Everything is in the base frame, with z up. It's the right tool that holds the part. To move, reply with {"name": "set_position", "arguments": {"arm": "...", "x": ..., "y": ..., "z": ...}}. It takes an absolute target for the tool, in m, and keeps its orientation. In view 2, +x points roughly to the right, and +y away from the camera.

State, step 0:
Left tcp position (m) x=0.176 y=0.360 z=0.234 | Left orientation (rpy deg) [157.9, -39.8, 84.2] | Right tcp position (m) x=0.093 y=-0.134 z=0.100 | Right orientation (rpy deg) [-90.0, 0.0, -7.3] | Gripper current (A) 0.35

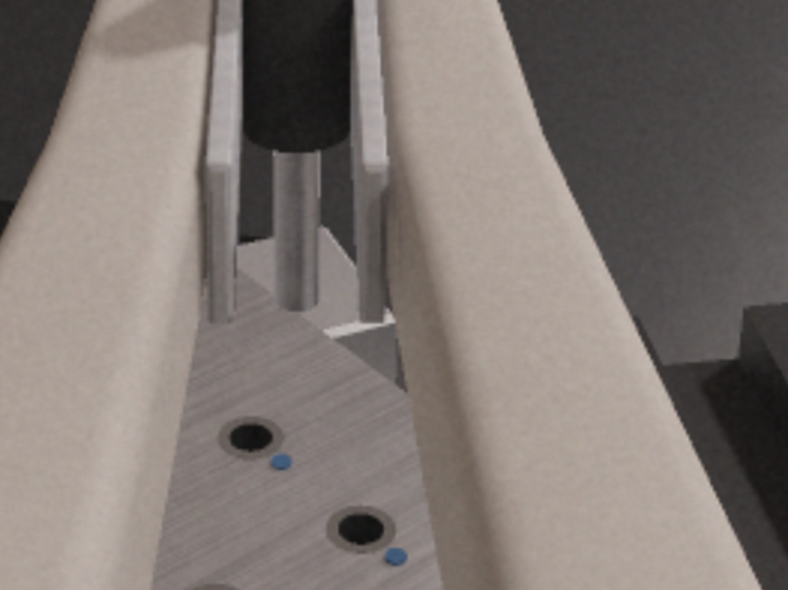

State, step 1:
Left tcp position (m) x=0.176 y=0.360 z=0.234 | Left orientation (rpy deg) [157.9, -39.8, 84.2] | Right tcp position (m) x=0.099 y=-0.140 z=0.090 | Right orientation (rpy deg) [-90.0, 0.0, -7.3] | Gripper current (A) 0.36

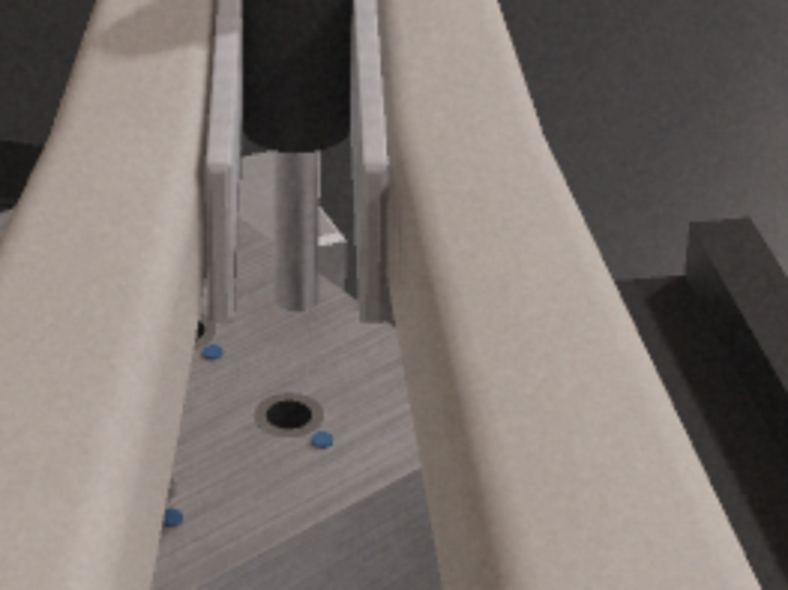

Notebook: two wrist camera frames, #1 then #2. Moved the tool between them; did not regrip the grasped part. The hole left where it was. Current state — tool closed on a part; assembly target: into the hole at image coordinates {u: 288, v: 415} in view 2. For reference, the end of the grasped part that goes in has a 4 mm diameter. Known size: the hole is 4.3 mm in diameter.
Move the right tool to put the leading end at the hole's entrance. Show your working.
Now at x=0.099 y=-0.140 z=0.090
Move by x=0.000 y=0.003 z=-0.015
x: 0.099 + 0.000 = 0.099
y: -0.140 + 0.003 = -0.137
z: 0.090 - 0.015 = 0.075
=> {"name": "set_position", "arguments": {"arm": "right", "x": 0.099, "y": -0.137, "z": 0.075}}
